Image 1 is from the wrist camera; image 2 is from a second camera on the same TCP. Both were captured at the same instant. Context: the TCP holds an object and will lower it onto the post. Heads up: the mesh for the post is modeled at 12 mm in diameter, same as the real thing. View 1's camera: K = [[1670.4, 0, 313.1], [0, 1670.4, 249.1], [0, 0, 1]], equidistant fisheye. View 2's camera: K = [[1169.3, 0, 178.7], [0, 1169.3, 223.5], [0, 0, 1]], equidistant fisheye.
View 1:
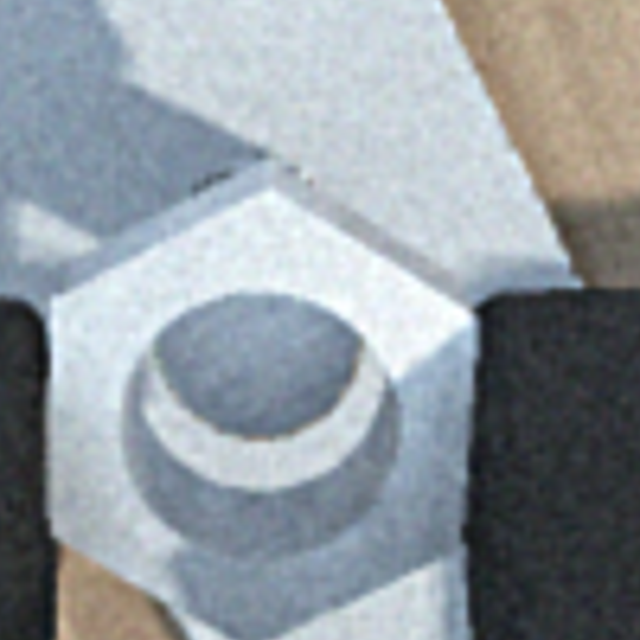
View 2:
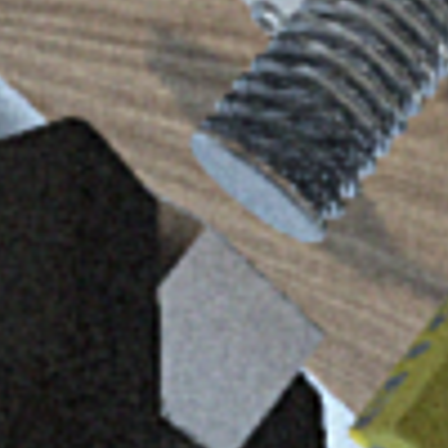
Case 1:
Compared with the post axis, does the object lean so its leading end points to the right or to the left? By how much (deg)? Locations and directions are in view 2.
0°
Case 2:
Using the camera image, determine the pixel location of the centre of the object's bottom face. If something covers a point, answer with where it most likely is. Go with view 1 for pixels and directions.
(259, 371)
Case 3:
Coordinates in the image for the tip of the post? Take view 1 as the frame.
(259, 341)
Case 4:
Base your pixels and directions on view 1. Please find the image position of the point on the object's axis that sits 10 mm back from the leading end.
(259, 427)
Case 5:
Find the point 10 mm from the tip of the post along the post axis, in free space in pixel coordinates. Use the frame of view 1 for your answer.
(259, 390)
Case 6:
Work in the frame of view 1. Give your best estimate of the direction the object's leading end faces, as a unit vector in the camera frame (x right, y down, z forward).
[-0.03, -0.19, 0.98]
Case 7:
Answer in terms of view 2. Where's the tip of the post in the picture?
(252, 192)
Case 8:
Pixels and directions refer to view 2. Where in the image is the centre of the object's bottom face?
(205, 255)
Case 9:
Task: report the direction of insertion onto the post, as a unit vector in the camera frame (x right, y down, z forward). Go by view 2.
[0.62, -0.77, 0.16]
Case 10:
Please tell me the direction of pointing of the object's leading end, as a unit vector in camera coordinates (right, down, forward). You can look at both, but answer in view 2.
[0.62, -0.77, 0.16]
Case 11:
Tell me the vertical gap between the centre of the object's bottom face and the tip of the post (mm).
5.5 mm
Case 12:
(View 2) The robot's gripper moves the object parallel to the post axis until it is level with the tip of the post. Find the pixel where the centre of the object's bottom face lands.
(254, 193)
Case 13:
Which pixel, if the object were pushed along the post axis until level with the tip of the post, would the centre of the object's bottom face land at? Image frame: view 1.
(259, 345)
